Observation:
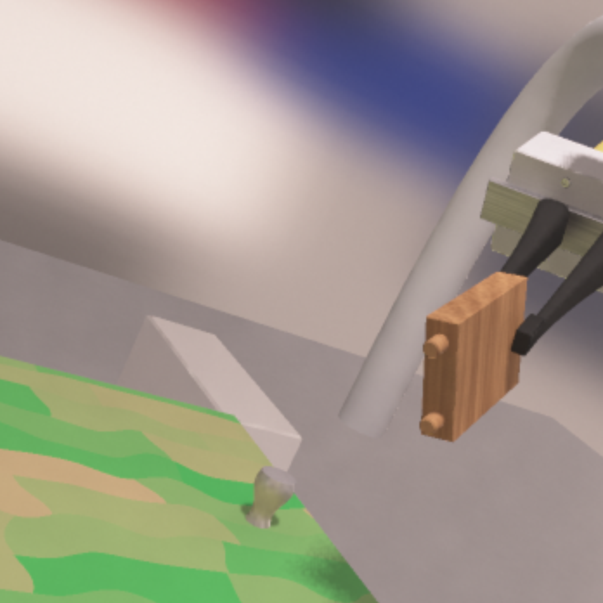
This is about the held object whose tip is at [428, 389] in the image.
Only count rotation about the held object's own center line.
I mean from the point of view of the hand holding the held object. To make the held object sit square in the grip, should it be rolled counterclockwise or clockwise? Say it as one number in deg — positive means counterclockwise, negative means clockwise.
+12
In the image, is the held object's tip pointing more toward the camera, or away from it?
Toward
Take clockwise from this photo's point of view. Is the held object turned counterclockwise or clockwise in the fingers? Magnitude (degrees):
12° counterclockwise
